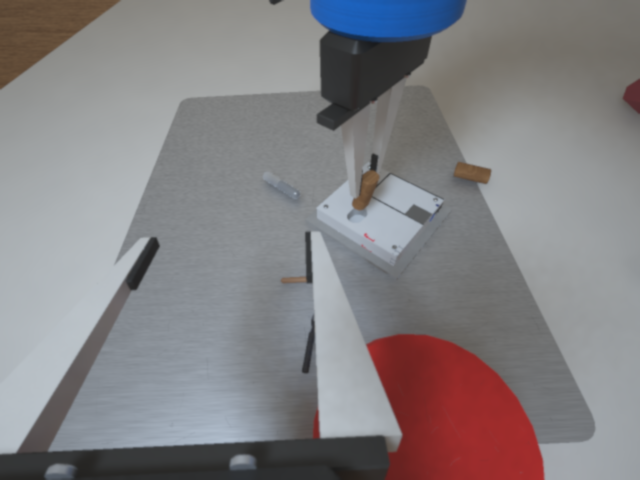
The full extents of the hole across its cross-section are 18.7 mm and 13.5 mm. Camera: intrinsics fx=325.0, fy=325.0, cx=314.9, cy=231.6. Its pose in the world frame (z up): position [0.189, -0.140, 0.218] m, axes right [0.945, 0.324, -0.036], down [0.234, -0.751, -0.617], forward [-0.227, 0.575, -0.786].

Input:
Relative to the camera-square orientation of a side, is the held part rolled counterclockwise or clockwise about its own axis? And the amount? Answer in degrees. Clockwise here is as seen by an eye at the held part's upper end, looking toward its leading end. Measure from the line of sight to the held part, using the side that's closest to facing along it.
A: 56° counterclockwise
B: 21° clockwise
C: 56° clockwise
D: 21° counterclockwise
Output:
B
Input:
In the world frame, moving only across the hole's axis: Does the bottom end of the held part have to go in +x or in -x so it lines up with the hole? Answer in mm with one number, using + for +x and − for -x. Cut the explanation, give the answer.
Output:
-0.7
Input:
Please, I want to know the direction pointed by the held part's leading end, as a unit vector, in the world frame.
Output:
[-0.17, -0.03, -0.98]
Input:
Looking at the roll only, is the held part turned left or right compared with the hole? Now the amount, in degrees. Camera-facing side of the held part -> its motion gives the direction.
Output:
0°
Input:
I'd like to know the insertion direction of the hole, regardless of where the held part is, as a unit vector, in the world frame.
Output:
[0.00, 0.00, -1.00]
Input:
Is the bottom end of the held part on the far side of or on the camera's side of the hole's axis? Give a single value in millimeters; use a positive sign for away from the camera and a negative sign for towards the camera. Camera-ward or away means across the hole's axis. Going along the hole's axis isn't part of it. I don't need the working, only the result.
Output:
+4.4
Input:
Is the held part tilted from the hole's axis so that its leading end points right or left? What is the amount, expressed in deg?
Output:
10° left
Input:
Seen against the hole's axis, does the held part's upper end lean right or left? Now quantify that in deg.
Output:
10° right
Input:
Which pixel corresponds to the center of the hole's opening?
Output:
(357, 214)
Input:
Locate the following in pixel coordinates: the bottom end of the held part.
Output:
(360, 204)
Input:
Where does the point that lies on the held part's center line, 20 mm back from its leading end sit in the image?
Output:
(366, 186)
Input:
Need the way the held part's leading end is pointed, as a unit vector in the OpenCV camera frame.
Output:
[-0.14, 0.59, 0.80]
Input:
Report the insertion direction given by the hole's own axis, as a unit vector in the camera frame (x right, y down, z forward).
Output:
[0.04, 0.62, 0.79]
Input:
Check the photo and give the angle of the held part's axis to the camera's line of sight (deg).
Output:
44
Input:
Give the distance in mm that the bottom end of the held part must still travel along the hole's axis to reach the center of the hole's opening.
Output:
8.4 mm
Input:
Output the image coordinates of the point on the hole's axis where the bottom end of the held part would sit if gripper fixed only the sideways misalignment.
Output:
(357, 207)
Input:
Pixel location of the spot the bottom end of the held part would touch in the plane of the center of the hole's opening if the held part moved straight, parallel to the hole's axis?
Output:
(359, 211)
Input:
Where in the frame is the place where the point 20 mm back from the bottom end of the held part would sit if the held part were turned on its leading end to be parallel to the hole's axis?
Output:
(362, 185)
